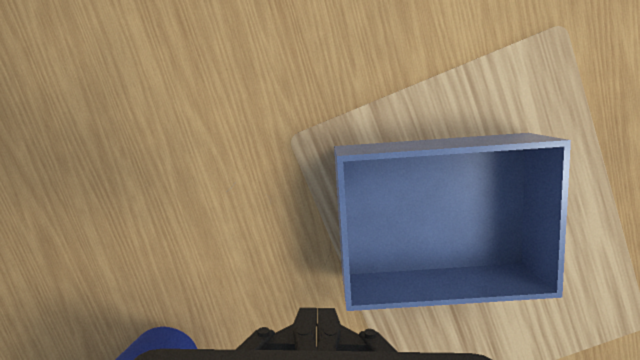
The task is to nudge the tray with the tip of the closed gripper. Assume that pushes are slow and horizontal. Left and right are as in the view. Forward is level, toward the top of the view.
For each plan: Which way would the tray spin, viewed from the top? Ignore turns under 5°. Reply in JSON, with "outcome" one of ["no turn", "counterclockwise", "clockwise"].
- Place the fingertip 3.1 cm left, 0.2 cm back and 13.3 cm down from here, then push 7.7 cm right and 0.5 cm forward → {"outcome": "no turn"}
